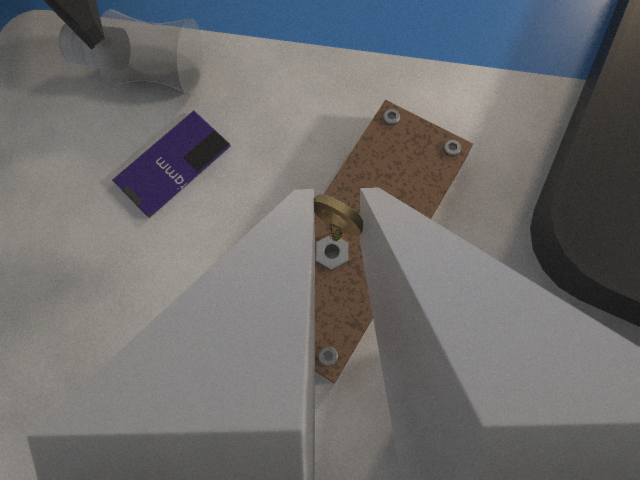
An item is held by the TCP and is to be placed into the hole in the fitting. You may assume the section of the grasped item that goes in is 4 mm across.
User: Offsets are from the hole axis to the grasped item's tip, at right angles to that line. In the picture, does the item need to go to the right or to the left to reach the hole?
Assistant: It needs to go to the left.
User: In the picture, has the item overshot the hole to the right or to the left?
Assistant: It has overshot to the right.
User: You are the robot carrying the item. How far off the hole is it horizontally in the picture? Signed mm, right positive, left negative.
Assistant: +1.5 mm
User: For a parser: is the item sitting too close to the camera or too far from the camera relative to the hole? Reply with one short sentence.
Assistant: It is too close to the camera.
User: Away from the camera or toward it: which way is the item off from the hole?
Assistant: toward
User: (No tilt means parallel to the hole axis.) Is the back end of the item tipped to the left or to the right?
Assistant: right
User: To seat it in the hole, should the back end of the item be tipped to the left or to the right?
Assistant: left
